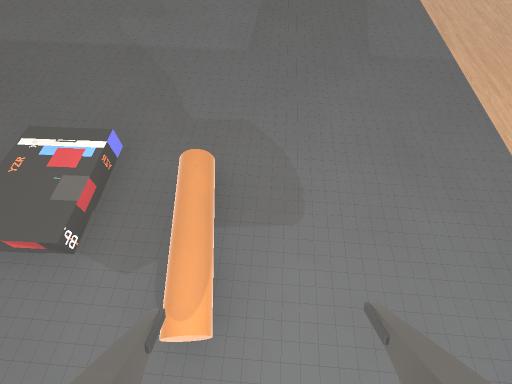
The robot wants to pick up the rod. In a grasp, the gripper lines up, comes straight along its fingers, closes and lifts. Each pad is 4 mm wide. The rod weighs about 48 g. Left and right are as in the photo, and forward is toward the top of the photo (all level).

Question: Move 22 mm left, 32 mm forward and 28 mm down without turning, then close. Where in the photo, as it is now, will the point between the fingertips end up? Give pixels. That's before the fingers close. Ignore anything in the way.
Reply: (222, 255)

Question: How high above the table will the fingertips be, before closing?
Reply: 16 mm

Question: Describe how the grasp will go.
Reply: It's held firmly, and lifts cleanly.

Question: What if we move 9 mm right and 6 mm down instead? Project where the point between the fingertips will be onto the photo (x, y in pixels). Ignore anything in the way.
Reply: (286, 311)

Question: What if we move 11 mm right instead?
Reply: (293, 309)

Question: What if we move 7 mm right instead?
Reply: (281, 309)
